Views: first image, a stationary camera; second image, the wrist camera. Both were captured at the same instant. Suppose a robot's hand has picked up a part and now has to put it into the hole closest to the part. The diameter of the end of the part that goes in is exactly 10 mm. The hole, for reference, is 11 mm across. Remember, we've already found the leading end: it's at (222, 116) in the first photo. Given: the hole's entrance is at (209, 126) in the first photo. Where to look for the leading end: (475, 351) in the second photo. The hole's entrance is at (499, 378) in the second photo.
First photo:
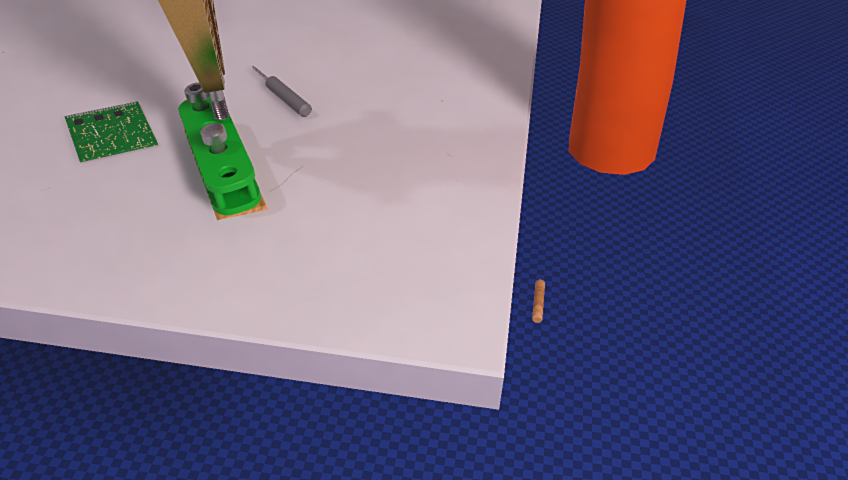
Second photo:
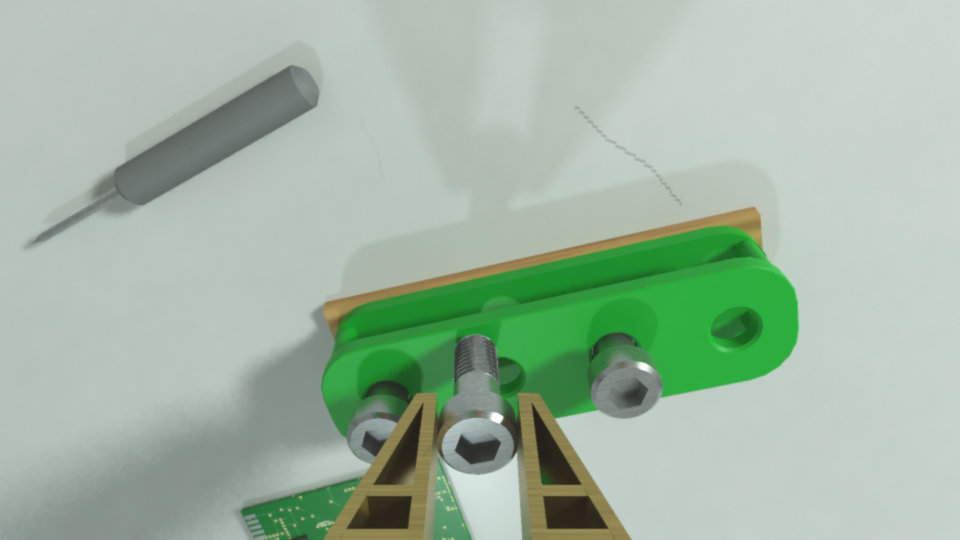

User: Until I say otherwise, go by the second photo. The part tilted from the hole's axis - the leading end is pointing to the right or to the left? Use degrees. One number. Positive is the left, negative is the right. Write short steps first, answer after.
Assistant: Leading end at (475, 351)
30 mm back along its center line: (477, 436)
If it were straight, that would be at (476, 438)
The difference has a component of 1.6 px to the right
At about 5.22 px/mm, that's 1.6 / 5.22 = 0.3 mm
Its tail end leans asin(0.3 / 30) = 1° that way, so its leading end points to the left
=> 1
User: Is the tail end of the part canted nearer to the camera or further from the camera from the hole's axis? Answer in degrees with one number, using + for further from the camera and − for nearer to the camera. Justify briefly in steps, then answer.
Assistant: If it were straight, the part would be seen about 33° from end-on
It's seen about 33° from end-on
Its tail end leans 33 - 33 = 0°
=> 0
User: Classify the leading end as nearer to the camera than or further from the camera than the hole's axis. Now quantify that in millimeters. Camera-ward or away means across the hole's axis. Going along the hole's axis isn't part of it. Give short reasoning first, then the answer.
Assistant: The second photo: leading end at (475, 351), hole at (499, 378)
The first photo: leading end at (222, 116), hole at (209, 126)
Let g be the gap along the axis, d the offset away from the second photo's camera, and s the offset to the right in the second photo
s ≈ -5.4 mm
In the second photo it looks -6.3 mm out along the axis: 0.58 g + 0.81 d + 0.02 s = -6.3
In the first photo it looks 4.3 mm out along the axis: 0.85 g + 0.09 d - 0.53 s = 4.3
Solving: g = 2.7 mm, d = -9.6 mm
=> nearer, 9.6 mm
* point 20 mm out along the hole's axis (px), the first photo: (201, 101)
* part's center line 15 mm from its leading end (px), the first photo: (217, 97)
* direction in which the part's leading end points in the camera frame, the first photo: [0.06, 0.73, 0.68]
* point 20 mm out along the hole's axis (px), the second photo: (502, 433)
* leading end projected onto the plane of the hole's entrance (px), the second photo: (475, 345)
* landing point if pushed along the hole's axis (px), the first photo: (223, 119)
